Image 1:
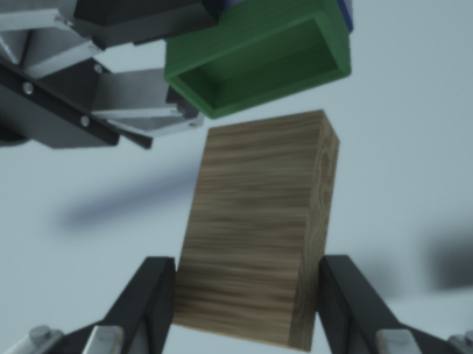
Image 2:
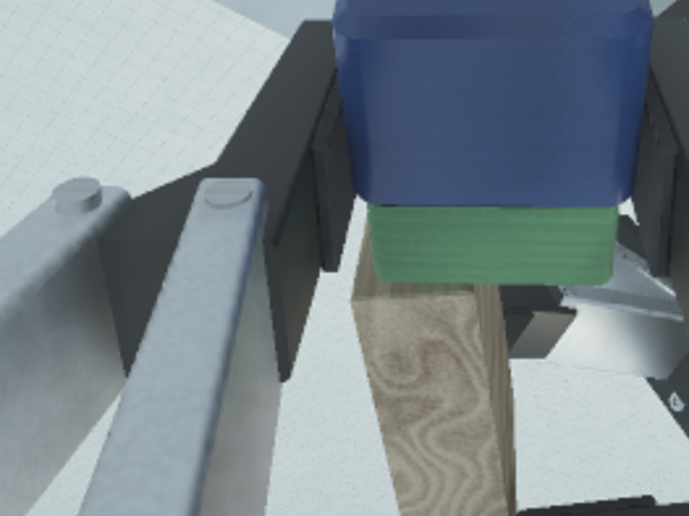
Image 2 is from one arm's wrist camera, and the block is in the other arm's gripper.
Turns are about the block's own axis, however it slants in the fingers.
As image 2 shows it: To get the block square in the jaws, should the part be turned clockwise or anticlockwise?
anticlockwise
